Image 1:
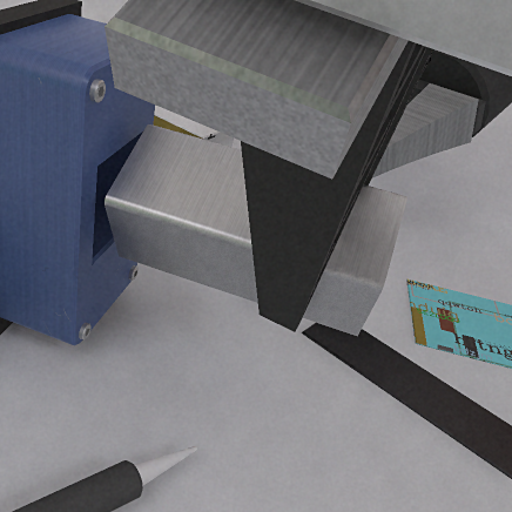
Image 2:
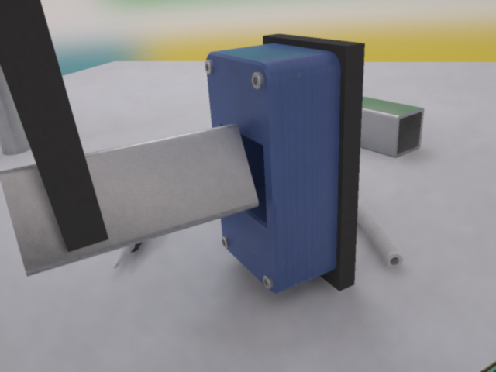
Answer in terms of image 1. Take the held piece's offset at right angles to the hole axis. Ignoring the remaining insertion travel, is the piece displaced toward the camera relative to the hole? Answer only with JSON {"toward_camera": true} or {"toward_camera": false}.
{"toward_camera": true}
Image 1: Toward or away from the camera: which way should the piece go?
Away from the camera
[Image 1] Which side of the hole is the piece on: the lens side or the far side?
the lens side
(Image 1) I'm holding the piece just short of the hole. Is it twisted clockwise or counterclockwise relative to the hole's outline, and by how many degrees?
Counterclockwise, 26 degrees.
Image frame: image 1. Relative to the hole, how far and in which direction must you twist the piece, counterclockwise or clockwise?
Twist it 26° clockwise.
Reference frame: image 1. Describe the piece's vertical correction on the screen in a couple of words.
Move it down
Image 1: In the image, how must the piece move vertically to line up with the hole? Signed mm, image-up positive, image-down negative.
-2.0 mm
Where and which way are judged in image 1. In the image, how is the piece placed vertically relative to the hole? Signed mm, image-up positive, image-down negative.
+2.0 mm
